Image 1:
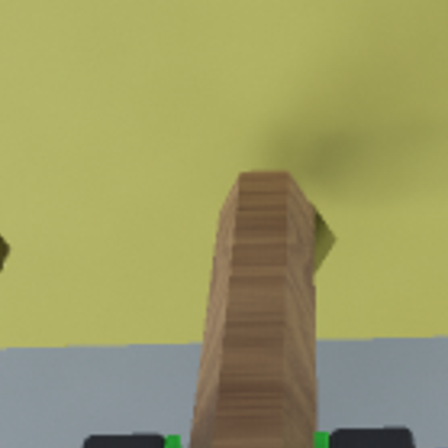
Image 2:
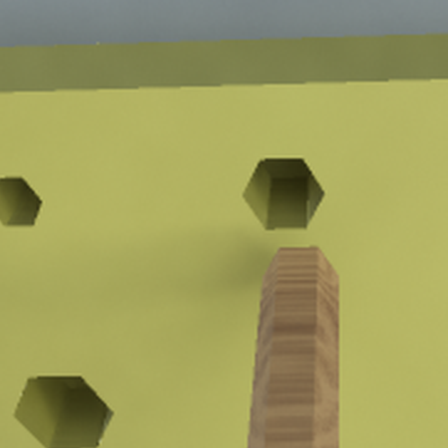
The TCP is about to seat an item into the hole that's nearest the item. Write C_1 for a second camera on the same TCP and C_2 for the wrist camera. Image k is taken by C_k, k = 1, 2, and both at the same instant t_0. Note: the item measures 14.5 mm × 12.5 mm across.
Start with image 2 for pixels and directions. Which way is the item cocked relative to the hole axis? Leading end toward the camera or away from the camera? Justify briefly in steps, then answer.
Leading end at (300, 276)
30 mm back along its center line: (296, 375)
If it were straight, that would be at (296, 357)
The difference has a component of 19.2 px away from the camera
At about 5.17 px/mm, that's 19.2 / 5.17 = 3.7 mm
Its back end leans asin(3.7 / 30) = 7° that way, so its leading end points toward the camera
So: toward

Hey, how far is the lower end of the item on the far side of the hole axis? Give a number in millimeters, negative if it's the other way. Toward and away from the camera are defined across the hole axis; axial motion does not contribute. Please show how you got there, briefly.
Image 2: leading end at (300, 276), hole at (283, 194)
Image 1: leading end at (266, 209), hole at (289, 240)
Let g be the gap along the axis, d the offset away from image 2's camera, and s the offset to the right in image 2
s ≈ 4.3 mm
In image 2 it looks 14.3 mm out along the axis: 0.37 g + 0.93 d - 0.03 s = 14.3
In image 1 it looks -4.5 mm out along the axis: 0.52 g - 0.85 d - 0.05 s = -4.5
Solving: g = 10.4 mm, d = 11.4 mm
So: 11.4

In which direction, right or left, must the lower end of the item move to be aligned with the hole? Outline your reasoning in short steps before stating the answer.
Leading end at (300, 276), hole at (283, 194)
Gap along the axis ≈ 10.4 mm
Pushed straight in, it lands at (301, 252)
Its miss has a component of 22.2 px right
Scale that way ≈ 5.18 px/mm
Offset = 22.2 / 5.18 = 4.3 mm
So: left

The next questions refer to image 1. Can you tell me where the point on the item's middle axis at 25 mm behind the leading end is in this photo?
(262, 281)

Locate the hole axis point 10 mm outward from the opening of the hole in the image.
(288, 273)

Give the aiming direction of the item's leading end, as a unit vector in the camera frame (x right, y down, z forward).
[-0.02, -0.54, 0.84]

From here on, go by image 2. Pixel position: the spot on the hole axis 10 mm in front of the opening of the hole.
(281, 216)

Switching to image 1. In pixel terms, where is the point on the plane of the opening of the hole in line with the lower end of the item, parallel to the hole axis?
(268, 176)
